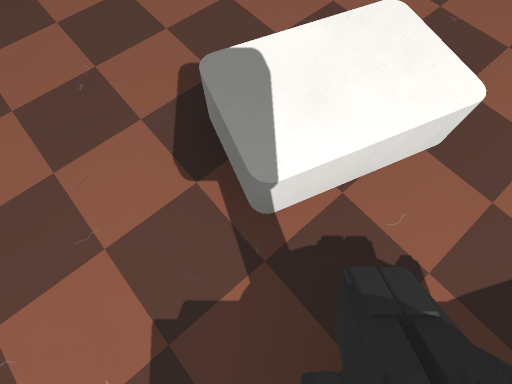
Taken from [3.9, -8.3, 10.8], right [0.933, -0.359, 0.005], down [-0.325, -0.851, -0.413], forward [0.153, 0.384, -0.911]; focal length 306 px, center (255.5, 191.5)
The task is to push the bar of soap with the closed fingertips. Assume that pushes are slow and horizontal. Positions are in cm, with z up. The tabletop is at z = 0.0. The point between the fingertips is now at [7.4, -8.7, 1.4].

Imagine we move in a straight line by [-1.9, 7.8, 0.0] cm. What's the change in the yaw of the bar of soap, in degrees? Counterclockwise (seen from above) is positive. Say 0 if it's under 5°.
-41
